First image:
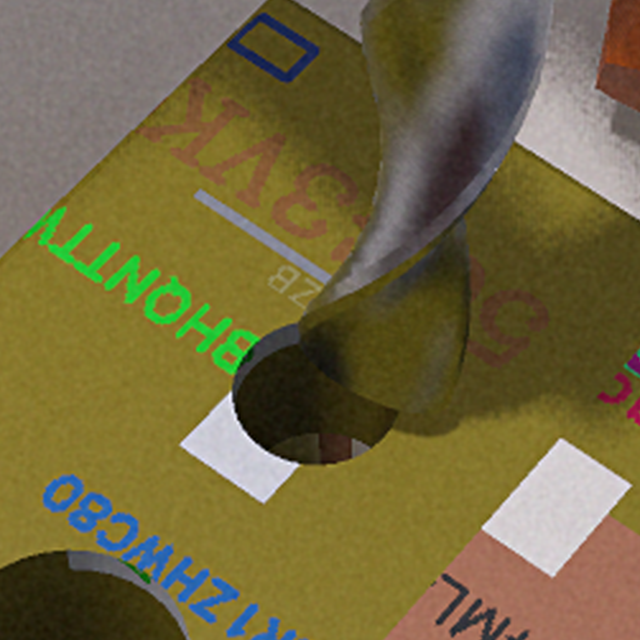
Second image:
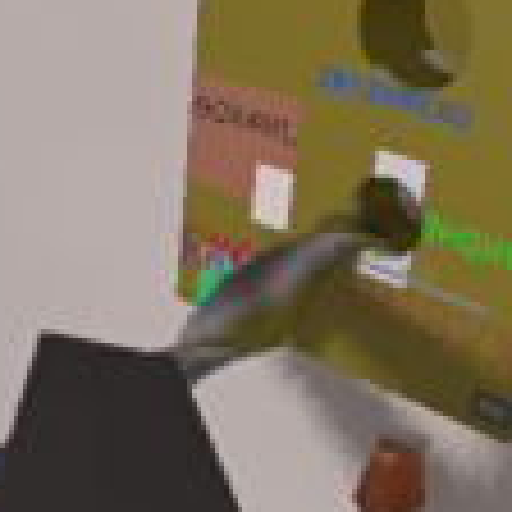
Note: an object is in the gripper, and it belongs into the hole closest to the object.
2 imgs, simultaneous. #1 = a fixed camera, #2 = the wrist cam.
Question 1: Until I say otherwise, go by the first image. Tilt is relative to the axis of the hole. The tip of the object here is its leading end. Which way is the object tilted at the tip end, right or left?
Left

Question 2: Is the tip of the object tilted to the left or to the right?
The tip is tilted to the left.

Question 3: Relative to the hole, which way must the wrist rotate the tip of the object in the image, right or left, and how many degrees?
Right, 9 degrees

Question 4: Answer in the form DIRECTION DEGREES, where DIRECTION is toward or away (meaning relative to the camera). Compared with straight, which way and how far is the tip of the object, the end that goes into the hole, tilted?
toward 8

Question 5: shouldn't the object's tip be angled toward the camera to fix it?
no

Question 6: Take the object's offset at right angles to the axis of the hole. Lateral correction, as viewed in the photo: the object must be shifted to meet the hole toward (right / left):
Left

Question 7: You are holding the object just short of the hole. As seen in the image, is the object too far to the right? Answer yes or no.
Yes

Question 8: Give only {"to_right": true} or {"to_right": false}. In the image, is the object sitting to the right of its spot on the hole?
{"to_right": true}
